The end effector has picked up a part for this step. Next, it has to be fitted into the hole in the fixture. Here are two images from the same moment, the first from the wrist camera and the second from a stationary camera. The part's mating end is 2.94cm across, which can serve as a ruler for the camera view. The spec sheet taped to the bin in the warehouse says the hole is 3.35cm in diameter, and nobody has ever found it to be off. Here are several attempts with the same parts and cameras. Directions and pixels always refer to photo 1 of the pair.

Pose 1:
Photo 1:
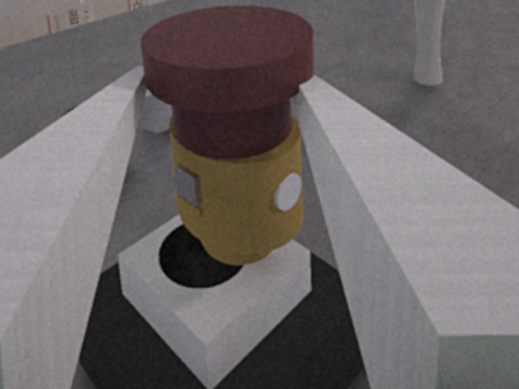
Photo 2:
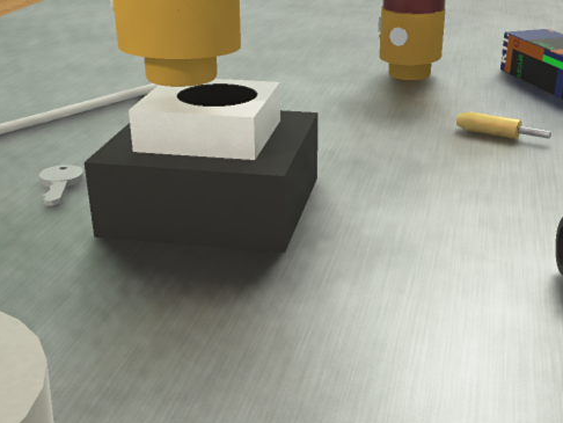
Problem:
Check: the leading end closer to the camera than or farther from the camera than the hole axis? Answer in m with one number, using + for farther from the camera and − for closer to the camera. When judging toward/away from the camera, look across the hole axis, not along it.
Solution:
-0.0043
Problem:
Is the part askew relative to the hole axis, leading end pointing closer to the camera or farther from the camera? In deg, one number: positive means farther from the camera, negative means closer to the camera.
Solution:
0

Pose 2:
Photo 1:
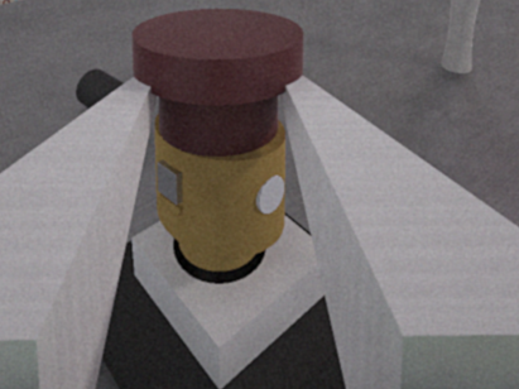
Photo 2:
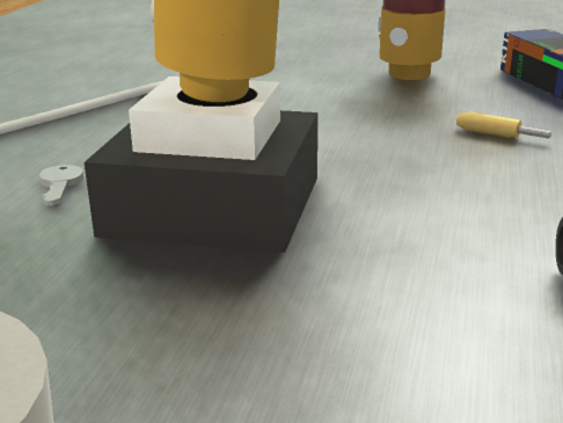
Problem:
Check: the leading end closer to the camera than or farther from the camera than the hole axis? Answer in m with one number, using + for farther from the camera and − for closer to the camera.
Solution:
-0.0022
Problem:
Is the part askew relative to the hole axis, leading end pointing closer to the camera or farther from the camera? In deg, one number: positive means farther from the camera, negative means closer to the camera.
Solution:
-8

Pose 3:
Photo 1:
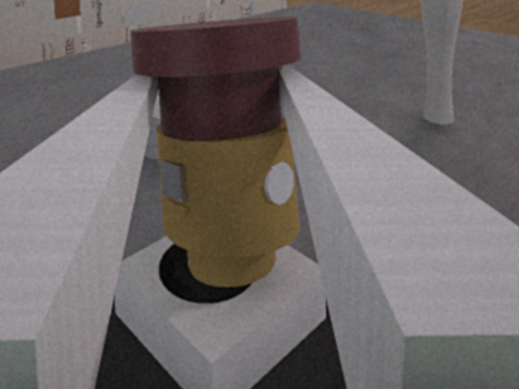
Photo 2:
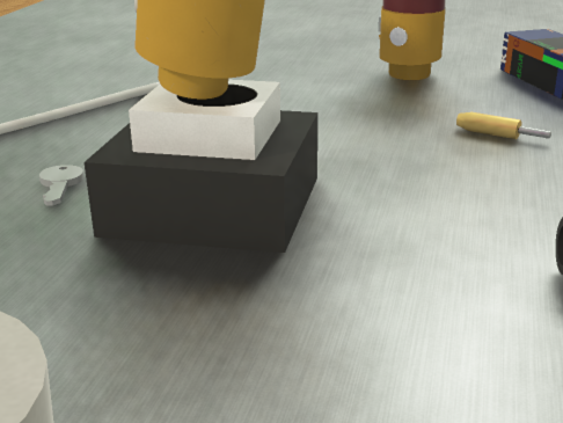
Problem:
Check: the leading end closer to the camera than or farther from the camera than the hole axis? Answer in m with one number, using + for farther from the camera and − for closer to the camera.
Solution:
-0.0058
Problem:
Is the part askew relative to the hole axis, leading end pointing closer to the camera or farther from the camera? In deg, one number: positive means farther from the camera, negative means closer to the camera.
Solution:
-12

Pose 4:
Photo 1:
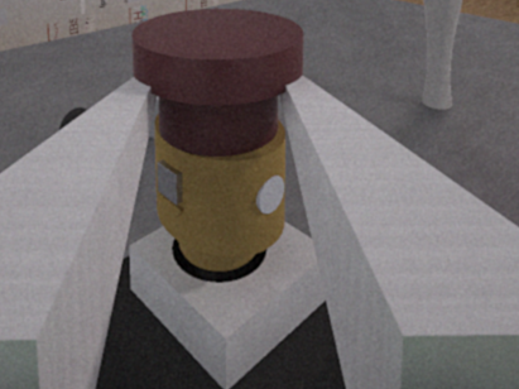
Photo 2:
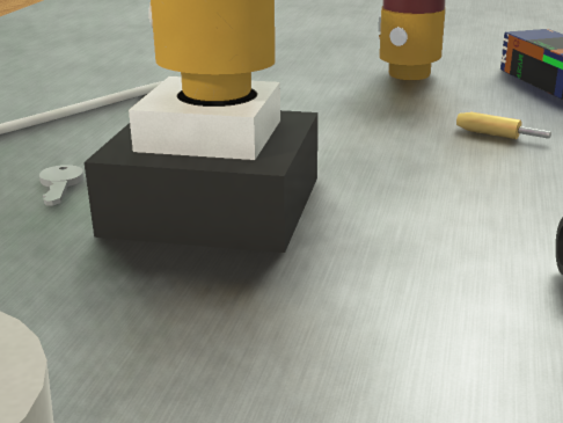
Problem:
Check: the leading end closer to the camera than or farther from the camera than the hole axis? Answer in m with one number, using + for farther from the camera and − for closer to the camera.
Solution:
0.0000
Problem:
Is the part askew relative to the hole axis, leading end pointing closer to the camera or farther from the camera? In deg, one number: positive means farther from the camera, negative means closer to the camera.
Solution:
0

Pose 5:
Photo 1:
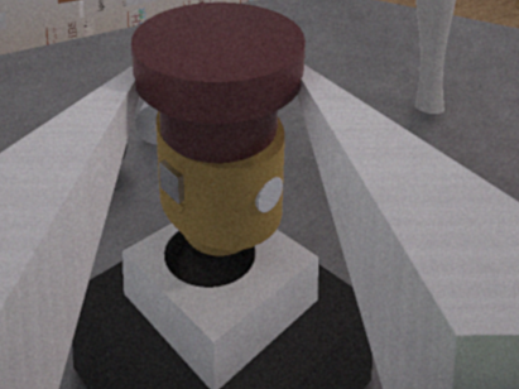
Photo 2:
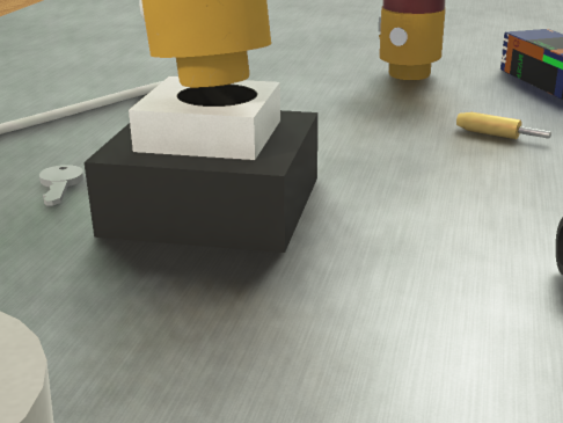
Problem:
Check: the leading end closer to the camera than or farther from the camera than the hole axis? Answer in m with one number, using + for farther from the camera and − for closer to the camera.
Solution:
0.0049
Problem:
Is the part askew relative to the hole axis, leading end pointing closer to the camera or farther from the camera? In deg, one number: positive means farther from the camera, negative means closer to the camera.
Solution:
9

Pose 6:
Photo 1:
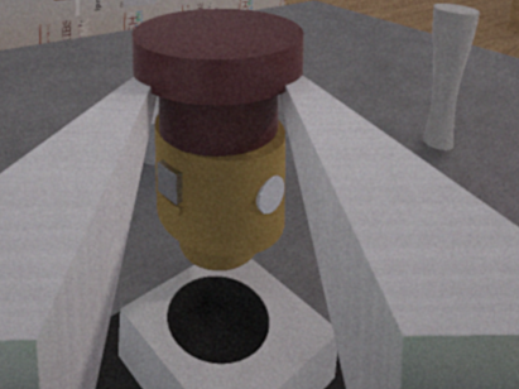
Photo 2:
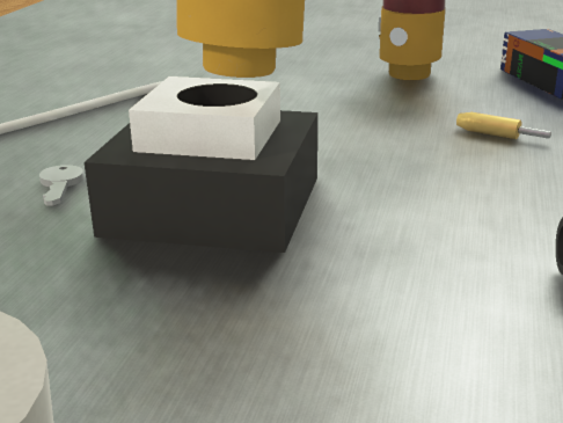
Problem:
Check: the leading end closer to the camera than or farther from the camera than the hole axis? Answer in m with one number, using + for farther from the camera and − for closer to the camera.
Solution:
0.0167
